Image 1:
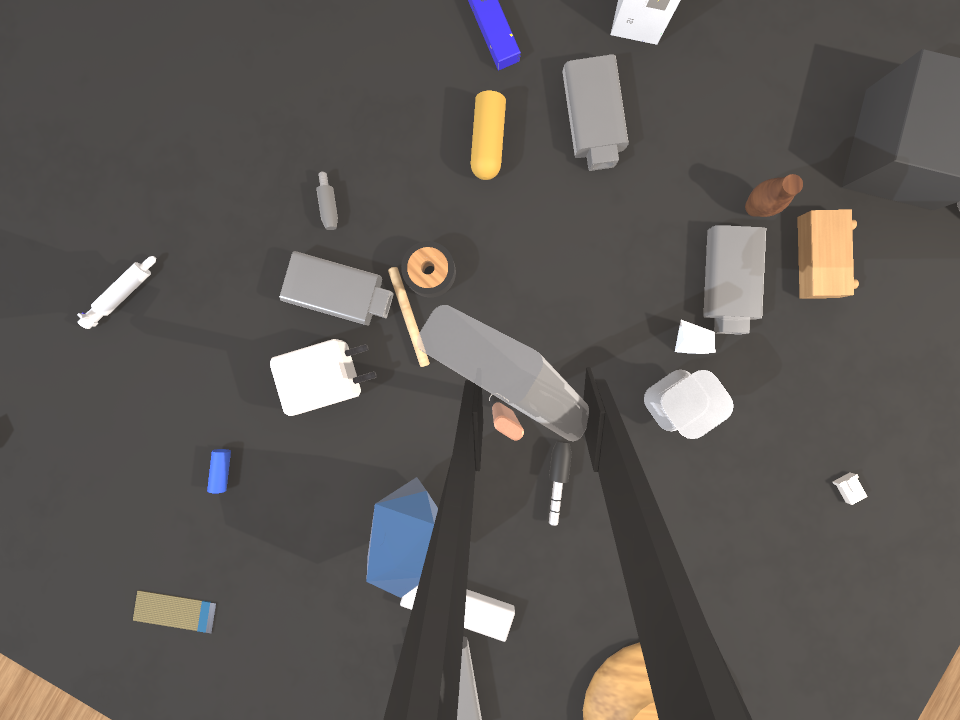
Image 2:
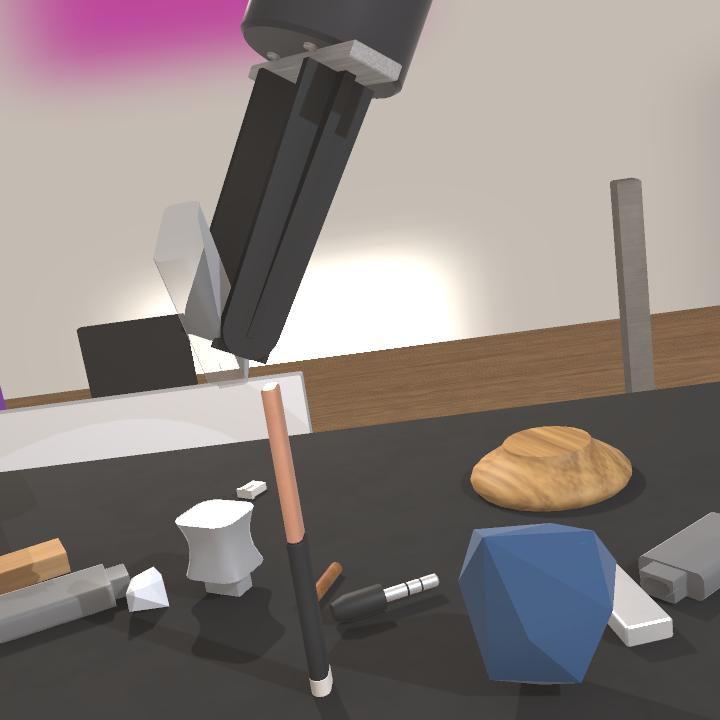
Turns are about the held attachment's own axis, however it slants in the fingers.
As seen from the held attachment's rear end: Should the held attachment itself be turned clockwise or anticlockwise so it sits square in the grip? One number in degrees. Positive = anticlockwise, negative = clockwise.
34.1
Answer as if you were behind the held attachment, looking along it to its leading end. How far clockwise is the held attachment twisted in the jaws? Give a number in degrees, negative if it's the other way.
34.1
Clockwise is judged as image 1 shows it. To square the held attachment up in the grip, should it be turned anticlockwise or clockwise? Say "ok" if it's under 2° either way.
Anticlockwise
